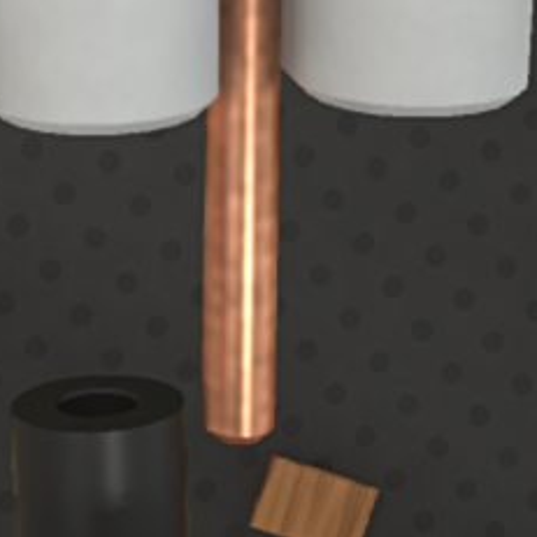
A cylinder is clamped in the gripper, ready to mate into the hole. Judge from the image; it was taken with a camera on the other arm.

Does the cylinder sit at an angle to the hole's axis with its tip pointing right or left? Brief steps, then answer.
Tip at [238, 435]
20 mm back along its center line: [242, 104]
If it were straight, that would be at [226, 103]
The difference has a component of 14.9 px right
At about 17.09 px/mm, that's 14.9 / 17.09 = 0.9 mm
Its back end leans asin(0.9 / 20) = 3° that way, so its tip points left
Answer: Left
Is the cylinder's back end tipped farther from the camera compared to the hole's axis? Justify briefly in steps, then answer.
Tip at [238, 435]
20 mm back along its center line: [242, 104]
If it were straight, that would be at [226, 103]
The difference has a component of 1.4 px closer to the camera
At about 2.11 px/mm, that's 1.4 / 2.11 = 0.7 mm
Its back end leans asin(0.7 / 20) = 2° that way, so its tip points farther from the camera
Answer: No
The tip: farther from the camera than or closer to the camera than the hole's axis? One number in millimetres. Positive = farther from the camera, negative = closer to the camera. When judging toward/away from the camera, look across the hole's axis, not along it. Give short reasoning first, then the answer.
Tip at [238, 435], hole at [97, 402]
Gap along the axis ≈ 0.2 mm
Pushed straight in, it lands at [238, 439]
Its miss has a component of 41.2 px closer to the camera
Scale that way ≈ 5.5 px/mm
Offset = 41.2 / 5.5 = 7.5 mm
Answer: -7.5
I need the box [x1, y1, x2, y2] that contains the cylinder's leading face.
[214, 426, 261, 444]
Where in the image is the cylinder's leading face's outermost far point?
[236, 426]
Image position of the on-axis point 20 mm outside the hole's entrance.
[85, 99]
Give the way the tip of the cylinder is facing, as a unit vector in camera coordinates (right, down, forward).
[0.00, 0.99, 0.10]
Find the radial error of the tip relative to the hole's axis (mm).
11.5 mm
